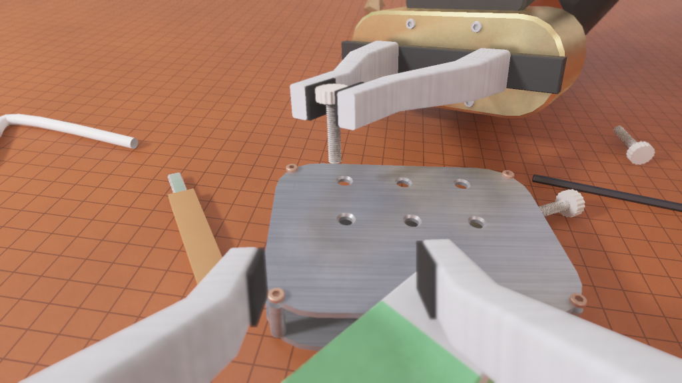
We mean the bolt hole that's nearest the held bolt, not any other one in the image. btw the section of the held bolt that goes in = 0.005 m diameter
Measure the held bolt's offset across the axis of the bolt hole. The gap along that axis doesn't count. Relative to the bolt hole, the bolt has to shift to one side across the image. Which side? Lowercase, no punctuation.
right

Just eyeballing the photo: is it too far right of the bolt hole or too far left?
It's too far left.

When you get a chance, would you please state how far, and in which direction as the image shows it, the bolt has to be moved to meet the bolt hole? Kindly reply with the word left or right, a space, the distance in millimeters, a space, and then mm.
right 4 mm

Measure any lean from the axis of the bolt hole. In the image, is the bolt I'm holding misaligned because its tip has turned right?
Yes

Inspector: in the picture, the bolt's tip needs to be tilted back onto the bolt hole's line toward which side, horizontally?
Left

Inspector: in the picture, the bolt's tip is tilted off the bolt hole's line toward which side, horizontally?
Right

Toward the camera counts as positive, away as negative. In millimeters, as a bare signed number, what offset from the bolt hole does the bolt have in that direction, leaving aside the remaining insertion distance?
6

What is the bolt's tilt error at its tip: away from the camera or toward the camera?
The tip is off by 10° toward the camera.
